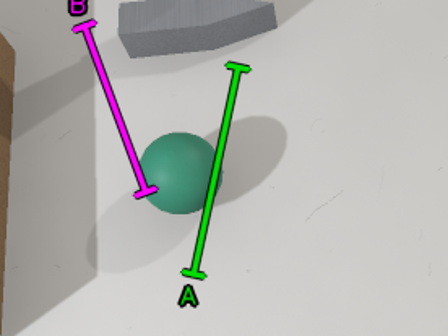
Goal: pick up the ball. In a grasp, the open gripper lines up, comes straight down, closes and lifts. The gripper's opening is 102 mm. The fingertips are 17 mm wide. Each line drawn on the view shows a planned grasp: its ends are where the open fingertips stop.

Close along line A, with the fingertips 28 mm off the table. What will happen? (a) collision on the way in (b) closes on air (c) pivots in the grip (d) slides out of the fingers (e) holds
d
